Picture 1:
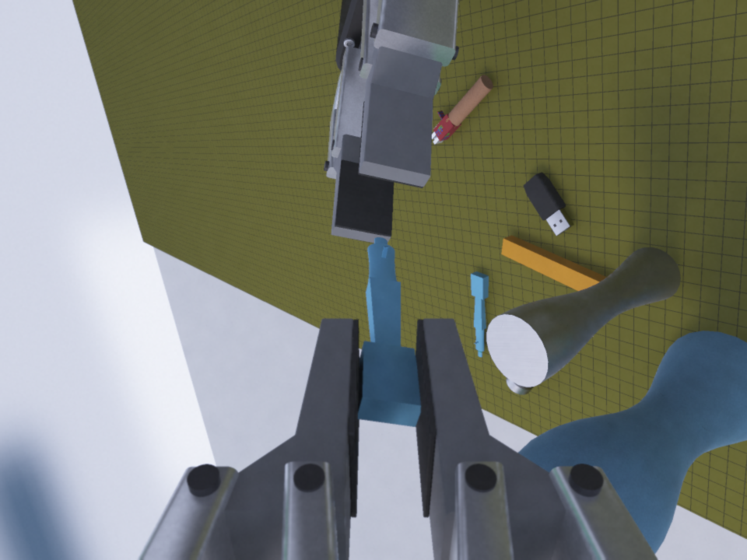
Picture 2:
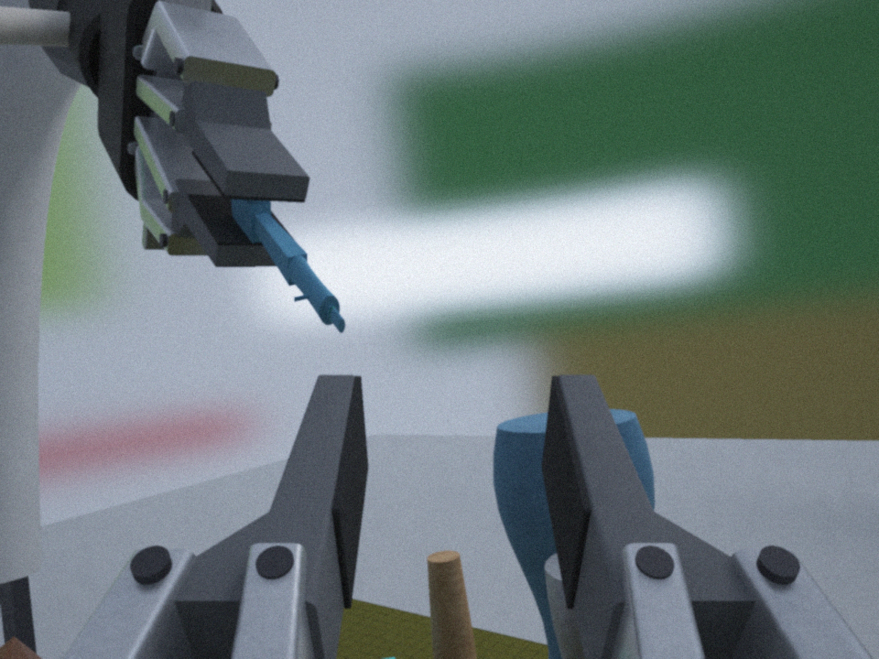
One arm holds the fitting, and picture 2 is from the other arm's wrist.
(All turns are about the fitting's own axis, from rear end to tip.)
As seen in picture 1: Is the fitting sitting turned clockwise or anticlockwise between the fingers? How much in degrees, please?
Clockwise, 12 deg
